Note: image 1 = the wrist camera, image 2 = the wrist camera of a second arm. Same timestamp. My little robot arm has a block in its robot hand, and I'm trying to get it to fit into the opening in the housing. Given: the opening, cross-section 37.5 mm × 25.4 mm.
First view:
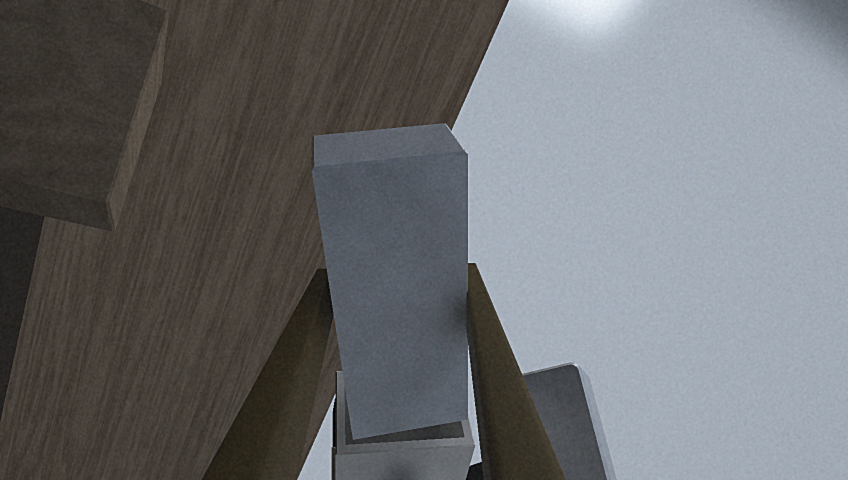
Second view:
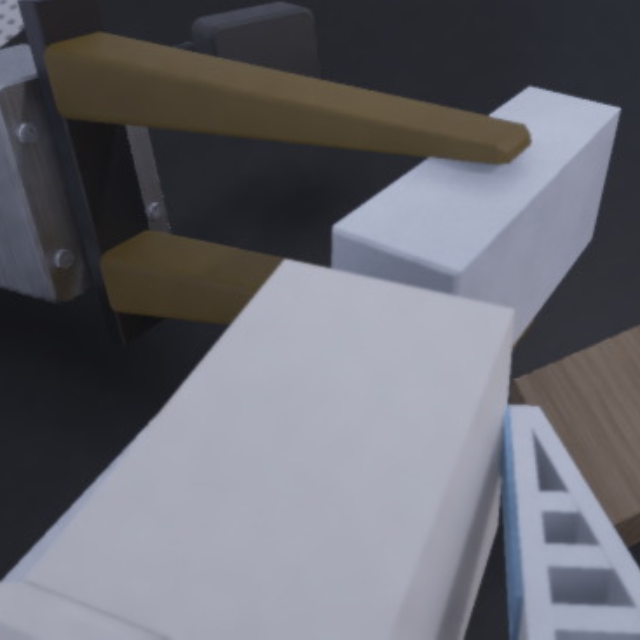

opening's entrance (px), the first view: (402,406)
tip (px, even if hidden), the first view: (405,403)
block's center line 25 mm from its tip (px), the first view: (400,340)
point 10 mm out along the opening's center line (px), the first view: (404,387)
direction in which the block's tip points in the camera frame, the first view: [0.04, 0.87, 0.49]
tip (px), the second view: (385,342)
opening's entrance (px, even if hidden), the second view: (399,399)
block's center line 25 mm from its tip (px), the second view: (454,271)
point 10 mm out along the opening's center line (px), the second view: (422,353)
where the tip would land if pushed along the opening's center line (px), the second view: (358,390)
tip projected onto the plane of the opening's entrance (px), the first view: (403,423)
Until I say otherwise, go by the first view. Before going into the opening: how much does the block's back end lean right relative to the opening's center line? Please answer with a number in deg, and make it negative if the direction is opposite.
-9
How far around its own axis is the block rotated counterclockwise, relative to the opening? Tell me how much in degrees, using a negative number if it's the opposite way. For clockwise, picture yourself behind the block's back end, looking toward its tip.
3
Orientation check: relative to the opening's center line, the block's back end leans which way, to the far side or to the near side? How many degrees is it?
7 deg to the far side
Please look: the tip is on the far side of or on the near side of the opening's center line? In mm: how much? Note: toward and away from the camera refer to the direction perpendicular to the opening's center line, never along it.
6.4 mm to the near side
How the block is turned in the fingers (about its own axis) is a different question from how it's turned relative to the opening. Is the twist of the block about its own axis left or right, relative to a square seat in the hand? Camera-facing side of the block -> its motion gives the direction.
right
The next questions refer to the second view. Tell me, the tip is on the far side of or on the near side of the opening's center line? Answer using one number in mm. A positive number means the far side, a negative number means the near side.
2.7
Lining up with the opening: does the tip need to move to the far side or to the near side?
near side
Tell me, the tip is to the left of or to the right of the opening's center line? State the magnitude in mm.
5.9 mm left
